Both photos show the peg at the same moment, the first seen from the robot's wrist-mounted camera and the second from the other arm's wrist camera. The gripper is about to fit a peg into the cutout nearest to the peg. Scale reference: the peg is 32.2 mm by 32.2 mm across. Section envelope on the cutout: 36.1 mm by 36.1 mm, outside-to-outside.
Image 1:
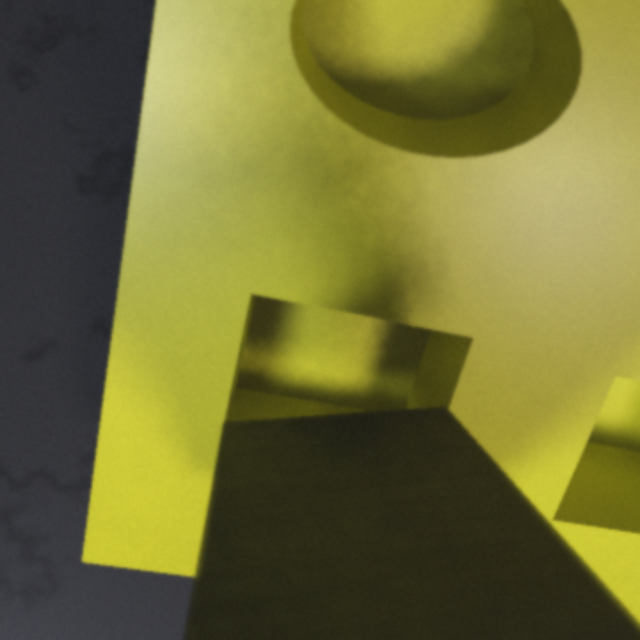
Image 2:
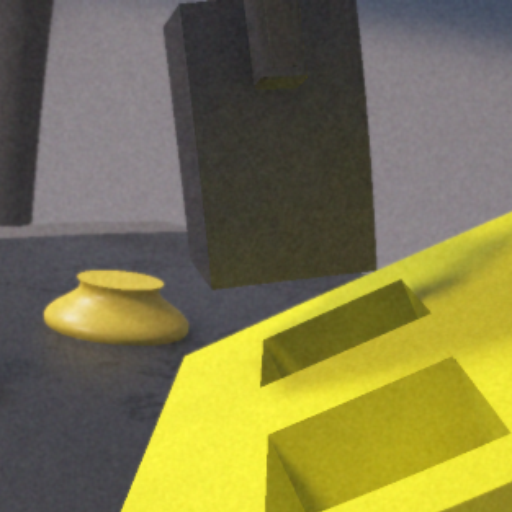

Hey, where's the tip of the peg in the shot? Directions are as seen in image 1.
(339, 524)

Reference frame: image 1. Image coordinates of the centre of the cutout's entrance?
(339, 409)

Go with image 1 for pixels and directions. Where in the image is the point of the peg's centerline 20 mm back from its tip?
(359, 609)

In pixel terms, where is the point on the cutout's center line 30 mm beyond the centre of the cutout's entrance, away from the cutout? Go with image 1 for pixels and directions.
(336, 562)

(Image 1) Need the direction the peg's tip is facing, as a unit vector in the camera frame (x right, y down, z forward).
[-0.19, -0.02, 0.98]

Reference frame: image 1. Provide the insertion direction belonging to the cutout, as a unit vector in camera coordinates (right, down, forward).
[-0.06, -0.36, 0.93]

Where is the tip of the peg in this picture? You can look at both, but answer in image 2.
(276, 264)

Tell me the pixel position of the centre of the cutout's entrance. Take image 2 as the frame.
(338, 327)

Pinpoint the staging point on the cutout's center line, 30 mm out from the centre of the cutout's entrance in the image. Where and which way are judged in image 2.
(278, 200)

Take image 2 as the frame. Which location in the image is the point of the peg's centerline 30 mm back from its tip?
(263, 119)

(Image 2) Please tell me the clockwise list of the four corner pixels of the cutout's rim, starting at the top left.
(263, 339), (401, 278), (431, 313), (260, 388)

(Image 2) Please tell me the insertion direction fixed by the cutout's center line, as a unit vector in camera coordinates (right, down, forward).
[0.45, 0.85, 0.25]

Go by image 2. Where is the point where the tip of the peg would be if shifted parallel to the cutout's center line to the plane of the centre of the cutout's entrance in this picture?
(313, 341)

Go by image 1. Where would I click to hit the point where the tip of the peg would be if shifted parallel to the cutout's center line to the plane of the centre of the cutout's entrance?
(340, 439)

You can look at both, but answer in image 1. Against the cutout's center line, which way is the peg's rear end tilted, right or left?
right

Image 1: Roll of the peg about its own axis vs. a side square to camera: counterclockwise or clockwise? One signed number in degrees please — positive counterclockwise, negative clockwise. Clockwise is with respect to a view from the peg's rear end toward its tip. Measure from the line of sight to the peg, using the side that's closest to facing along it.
-12

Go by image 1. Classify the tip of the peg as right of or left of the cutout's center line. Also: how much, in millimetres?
right, 0.3 mm

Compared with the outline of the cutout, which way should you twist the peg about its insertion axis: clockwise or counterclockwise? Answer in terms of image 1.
Twist it clockwise.

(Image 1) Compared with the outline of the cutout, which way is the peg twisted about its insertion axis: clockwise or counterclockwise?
It's twisted counterclockwise.

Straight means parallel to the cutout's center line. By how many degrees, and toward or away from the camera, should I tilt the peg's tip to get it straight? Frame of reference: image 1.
20 degrees, toward the camera.

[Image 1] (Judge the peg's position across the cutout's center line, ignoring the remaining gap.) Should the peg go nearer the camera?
Yes

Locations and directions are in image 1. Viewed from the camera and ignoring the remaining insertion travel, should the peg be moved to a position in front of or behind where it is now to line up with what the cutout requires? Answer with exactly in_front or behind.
in_front
